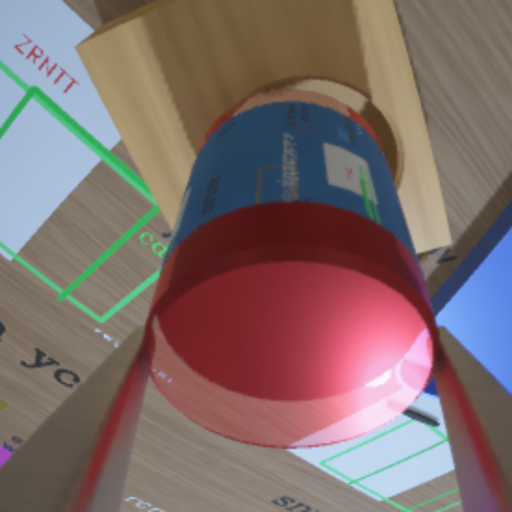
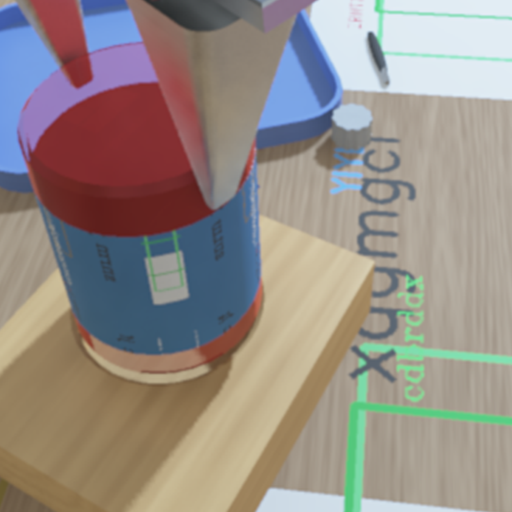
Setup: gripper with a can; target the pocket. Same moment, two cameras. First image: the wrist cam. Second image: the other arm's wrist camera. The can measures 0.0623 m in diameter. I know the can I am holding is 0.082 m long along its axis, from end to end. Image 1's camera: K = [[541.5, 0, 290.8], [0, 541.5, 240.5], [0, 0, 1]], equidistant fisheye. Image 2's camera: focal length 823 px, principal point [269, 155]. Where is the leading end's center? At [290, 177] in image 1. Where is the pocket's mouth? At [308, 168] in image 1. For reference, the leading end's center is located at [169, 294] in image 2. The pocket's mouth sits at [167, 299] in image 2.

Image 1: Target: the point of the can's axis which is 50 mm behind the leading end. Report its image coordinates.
[291, 275]
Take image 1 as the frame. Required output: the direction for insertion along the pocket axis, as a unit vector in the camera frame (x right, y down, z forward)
[0.00, -0.58, 0.81]
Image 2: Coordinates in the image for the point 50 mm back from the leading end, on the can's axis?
[150, 190]
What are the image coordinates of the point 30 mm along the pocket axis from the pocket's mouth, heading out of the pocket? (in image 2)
[157, 243]
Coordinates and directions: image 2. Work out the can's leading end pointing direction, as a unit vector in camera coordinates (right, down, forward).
[0.02, 0.72, 0.69]
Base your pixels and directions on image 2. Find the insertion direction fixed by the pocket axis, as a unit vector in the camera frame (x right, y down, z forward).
[0.02, 0.72, 0.69]
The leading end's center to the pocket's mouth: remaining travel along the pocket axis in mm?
11 mm
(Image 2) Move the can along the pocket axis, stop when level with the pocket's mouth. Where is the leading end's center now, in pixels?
[172, 313]
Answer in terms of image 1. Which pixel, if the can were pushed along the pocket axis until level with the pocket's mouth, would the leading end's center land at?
[290, 162]
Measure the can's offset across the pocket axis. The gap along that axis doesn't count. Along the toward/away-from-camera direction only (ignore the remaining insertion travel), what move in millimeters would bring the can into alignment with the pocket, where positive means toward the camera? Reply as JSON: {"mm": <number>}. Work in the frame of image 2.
{"mm": -6}
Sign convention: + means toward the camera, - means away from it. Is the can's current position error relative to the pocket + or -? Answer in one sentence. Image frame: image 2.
The error is +.
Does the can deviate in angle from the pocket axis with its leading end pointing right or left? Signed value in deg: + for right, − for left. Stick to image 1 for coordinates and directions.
0
